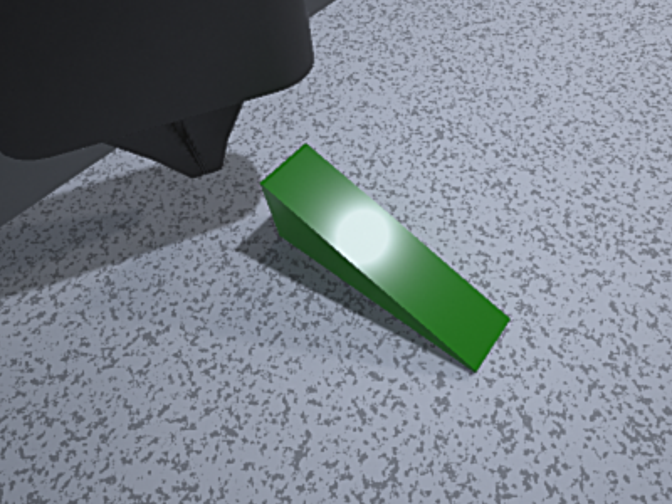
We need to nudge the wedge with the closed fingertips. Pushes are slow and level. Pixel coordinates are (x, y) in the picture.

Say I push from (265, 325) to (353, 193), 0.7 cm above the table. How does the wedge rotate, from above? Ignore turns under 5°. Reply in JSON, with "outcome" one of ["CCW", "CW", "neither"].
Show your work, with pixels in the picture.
In the picture, it goes mostly up.
The center of mass is at (358, 242). Projected to the push's height, it's at (358, 249).
The push's line passes left of the center of mass.
Pushing up, left of the center of mass, turns it clockwise.
Answer: {"outcome": "CW"}
